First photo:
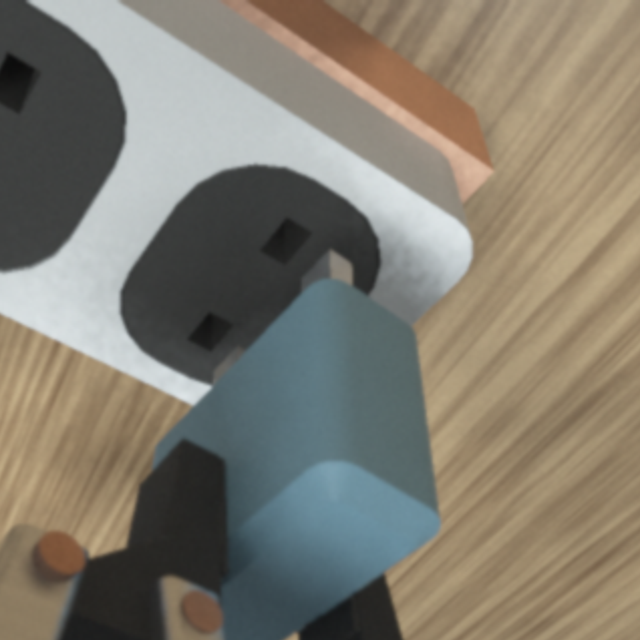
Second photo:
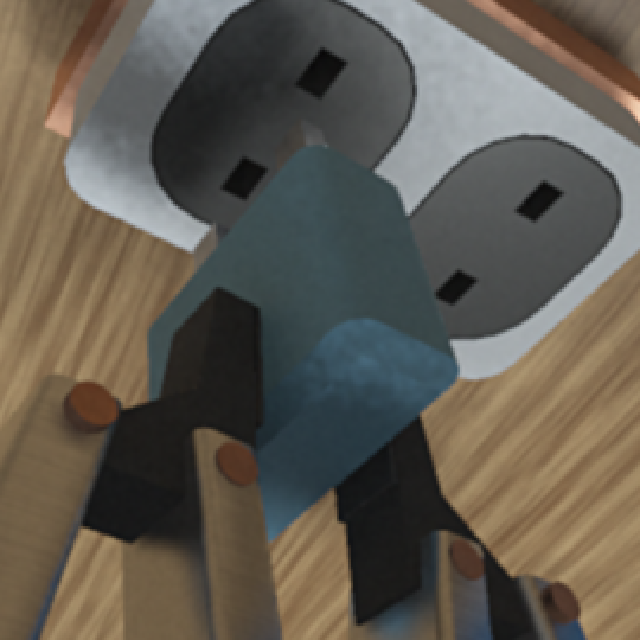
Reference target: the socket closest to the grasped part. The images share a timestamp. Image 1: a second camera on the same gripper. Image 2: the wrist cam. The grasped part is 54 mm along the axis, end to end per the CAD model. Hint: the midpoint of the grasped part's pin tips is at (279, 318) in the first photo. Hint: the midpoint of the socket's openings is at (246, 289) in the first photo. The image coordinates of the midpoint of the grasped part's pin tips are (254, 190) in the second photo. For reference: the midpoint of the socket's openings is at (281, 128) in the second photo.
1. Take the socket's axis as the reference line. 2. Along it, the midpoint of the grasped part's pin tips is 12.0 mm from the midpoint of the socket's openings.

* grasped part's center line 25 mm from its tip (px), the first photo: (275, 430)
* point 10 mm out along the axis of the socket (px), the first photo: (245, 328)
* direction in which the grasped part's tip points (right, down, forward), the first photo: [0.08, -0.72, 0.69]
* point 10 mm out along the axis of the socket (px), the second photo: (286, 161)
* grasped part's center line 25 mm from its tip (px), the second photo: (271, 300)
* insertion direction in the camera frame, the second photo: [-0.04, -0.66, 0.75]
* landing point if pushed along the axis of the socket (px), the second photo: (250, 149)
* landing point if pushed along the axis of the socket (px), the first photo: (278, 270)
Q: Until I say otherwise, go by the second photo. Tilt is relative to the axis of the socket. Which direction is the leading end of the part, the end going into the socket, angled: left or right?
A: left
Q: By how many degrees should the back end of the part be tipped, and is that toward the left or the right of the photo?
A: 2°, toward the left.
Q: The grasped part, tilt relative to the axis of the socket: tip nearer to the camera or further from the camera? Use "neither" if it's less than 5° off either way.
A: neither
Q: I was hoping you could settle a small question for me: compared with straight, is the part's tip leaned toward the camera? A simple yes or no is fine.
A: Yes
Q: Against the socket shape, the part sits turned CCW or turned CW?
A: CW
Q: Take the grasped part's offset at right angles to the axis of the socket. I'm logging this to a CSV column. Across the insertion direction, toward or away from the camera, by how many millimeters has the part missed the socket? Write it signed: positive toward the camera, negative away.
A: -3.1
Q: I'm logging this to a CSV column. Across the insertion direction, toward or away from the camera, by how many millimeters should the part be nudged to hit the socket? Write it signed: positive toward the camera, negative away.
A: 3.1
